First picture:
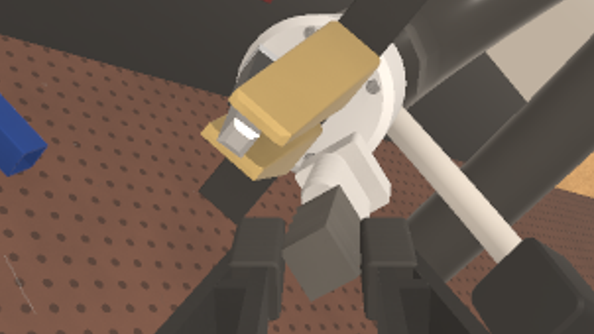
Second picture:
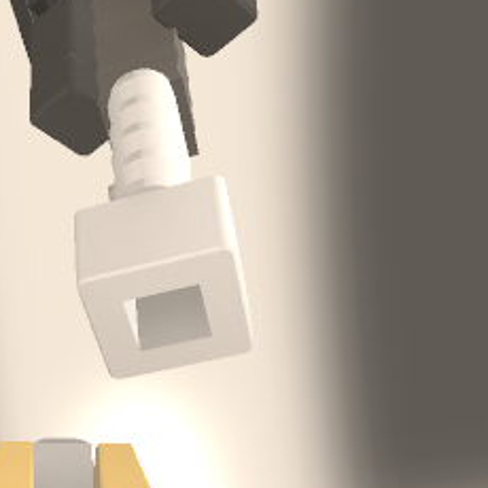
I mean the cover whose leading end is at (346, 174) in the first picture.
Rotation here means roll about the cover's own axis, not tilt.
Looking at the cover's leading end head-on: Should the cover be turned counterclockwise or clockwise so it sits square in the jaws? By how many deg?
Counterclockwise, 32°
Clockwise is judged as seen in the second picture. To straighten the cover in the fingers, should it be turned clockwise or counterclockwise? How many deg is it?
Counterclockwise, 32°
